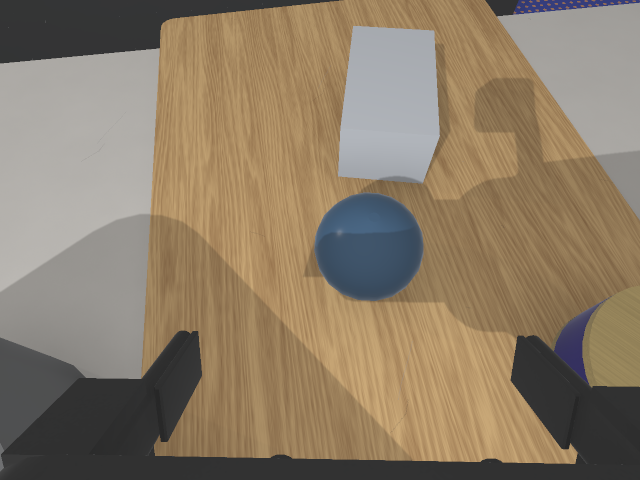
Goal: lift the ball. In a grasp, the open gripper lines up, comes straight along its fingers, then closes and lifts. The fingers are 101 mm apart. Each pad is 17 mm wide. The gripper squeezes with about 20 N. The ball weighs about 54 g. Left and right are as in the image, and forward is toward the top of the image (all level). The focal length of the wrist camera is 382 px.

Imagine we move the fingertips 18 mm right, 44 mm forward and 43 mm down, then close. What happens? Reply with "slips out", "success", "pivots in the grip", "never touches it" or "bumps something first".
slips out
